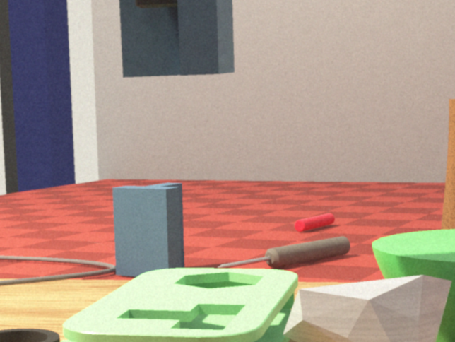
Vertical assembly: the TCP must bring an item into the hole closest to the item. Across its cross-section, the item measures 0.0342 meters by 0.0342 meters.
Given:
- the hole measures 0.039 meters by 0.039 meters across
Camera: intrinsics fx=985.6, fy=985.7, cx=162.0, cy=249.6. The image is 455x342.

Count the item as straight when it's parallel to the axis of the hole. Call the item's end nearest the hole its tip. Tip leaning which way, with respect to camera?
Away from the camera.
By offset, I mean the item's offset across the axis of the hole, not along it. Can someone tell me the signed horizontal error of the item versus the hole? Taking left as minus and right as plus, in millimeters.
+2 mm
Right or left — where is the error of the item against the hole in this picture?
Right
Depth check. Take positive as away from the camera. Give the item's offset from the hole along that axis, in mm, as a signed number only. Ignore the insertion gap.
+10
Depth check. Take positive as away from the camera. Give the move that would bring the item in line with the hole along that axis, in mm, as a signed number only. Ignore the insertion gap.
-10
